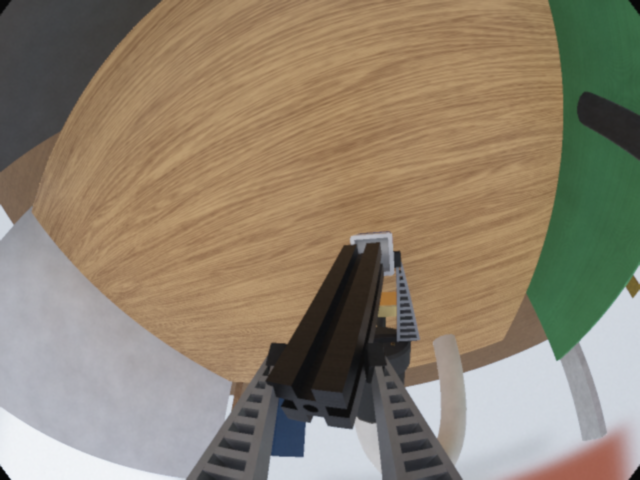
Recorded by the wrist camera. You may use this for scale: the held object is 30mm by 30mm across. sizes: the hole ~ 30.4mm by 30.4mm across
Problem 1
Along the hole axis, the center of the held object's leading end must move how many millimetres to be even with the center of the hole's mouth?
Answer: Unclear when looking along the axis: probably 6 to 29 mm. A look from the side would settle it.
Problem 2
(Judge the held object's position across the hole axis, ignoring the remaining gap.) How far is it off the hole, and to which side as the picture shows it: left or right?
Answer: 5.4 mm to the left
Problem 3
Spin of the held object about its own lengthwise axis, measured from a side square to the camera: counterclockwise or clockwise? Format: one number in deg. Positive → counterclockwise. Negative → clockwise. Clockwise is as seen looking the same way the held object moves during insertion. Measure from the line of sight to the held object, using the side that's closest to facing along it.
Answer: 24
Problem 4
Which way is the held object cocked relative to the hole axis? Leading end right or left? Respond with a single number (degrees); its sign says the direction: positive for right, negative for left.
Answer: 2
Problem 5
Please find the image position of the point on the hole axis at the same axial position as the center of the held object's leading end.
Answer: (370, 258)
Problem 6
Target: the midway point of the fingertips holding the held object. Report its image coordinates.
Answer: (326, 352)
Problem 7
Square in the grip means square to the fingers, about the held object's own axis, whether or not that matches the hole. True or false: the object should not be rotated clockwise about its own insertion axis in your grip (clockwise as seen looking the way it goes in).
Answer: False
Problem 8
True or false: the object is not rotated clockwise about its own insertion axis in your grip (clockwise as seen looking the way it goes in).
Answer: True
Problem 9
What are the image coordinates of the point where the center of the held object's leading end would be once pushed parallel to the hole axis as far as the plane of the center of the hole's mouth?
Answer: (366, 257)
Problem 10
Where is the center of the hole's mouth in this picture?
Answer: (372, 255)
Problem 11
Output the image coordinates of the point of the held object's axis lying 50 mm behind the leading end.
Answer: (353, 294)
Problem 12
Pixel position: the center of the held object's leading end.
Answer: (364, 260)
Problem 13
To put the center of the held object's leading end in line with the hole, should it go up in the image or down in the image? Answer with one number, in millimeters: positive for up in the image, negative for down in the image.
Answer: 1.7
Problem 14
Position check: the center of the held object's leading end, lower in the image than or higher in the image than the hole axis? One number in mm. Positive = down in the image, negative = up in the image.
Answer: 1.7
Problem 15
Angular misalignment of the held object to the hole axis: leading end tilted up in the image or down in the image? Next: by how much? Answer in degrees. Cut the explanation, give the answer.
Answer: up, 17°
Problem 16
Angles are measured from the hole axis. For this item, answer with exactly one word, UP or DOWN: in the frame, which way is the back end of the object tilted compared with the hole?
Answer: DOWN
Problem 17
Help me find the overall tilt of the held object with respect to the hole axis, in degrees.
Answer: 18°
